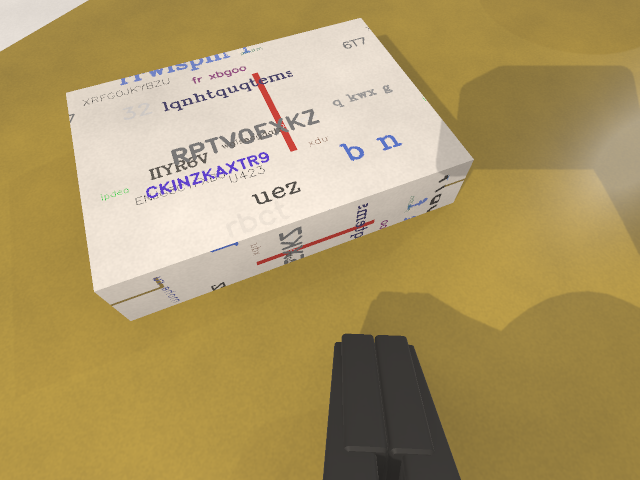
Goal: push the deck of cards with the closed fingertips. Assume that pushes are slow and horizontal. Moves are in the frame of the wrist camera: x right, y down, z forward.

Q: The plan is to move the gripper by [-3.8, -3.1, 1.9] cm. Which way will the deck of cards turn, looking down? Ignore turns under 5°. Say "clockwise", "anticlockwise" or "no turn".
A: clockwise
